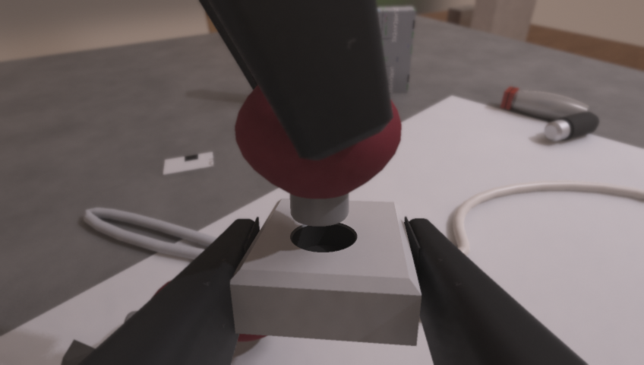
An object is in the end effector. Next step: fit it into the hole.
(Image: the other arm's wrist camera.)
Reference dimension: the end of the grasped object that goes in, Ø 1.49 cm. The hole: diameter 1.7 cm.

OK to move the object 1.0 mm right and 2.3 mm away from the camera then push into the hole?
Yes. It's already straight, so go ahead.
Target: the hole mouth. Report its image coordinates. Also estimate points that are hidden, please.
(323, 235)
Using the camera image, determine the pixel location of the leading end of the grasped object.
(319, 214)
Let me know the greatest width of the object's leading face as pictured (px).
55 px
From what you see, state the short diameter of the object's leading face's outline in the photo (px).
23 px
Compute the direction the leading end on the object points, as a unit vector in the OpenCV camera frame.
[0.00, 0.94, 0.33]
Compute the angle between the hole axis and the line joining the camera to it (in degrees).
63°
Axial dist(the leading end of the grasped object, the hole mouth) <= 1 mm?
no
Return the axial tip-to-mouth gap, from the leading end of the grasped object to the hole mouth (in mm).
7.3 mm
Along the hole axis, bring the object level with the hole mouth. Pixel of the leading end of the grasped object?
(319, 239)
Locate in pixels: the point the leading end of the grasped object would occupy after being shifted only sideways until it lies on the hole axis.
(323, 210)
